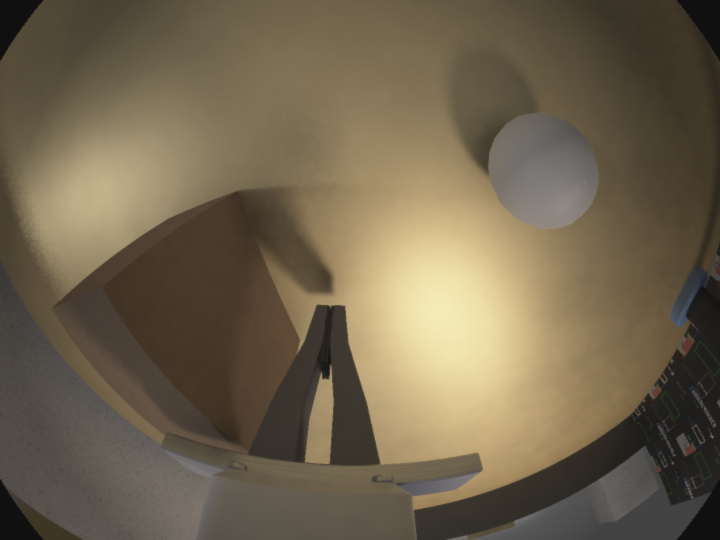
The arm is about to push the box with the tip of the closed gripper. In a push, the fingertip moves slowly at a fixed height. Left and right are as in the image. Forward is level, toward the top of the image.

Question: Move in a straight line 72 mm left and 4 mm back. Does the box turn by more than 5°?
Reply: Yes.

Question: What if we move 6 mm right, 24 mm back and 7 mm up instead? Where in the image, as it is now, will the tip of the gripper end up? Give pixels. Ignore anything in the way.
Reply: [345, 359]

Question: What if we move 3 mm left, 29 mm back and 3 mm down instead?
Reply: [329, 352]

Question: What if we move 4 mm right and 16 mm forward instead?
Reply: [337, 286]
